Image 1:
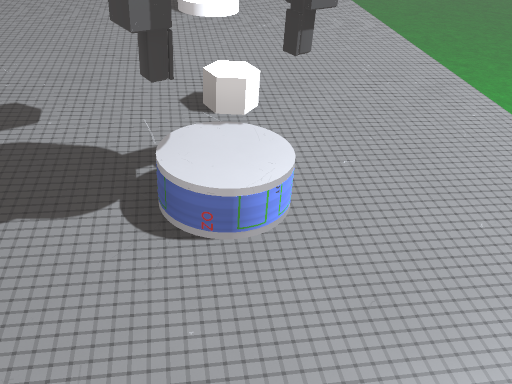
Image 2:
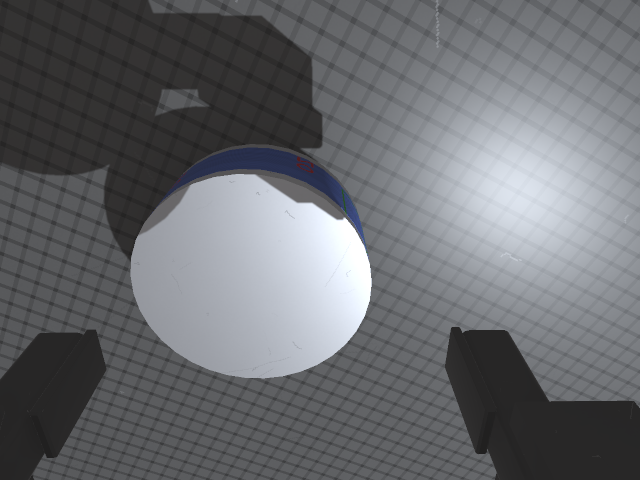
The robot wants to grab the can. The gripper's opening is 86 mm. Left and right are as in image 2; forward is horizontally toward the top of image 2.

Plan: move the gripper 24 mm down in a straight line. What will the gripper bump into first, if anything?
Nothing
